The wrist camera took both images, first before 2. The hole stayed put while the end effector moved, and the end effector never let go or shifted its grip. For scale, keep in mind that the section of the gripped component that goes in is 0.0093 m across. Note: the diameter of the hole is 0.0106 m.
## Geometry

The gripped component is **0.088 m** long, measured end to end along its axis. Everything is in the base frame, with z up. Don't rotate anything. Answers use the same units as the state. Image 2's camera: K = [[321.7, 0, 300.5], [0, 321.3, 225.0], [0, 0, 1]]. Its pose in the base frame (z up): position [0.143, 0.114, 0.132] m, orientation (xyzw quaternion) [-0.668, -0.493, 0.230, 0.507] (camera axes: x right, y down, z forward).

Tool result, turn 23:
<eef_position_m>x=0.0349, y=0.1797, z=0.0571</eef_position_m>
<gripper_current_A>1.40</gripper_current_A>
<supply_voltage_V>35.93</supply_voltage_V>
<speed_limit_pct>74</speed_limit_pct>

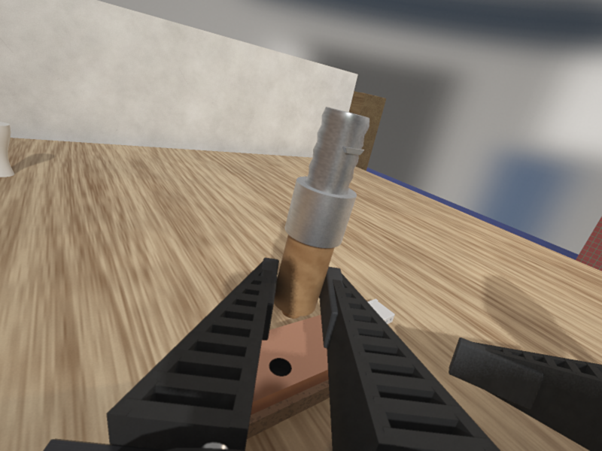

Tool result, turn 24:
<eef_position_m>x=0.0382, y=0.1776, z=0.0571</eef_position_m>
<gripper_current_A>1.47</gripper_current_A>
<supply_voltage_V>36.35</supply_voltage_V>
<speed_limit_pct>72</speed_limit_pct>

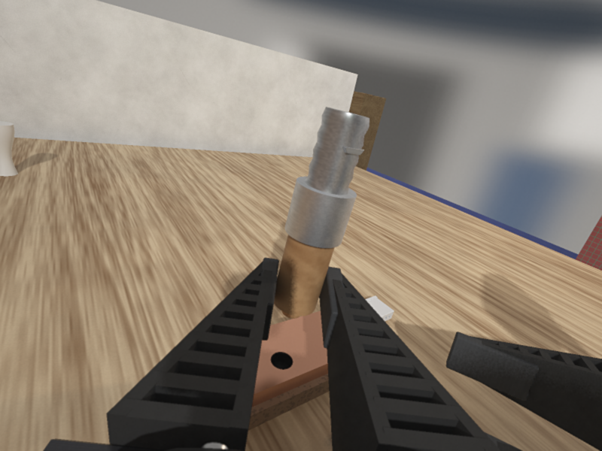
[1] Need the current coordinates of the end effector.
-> x=0.0382, y=0.1776, z=0.0571
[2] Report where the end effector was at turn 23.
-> x=0.0349, y=0.1797, z=0.0571
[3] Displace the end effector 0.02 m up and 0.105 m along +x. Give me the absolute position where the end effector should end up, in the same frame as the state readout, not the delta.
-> x=0.1432, y=0.1776, z=0.0771
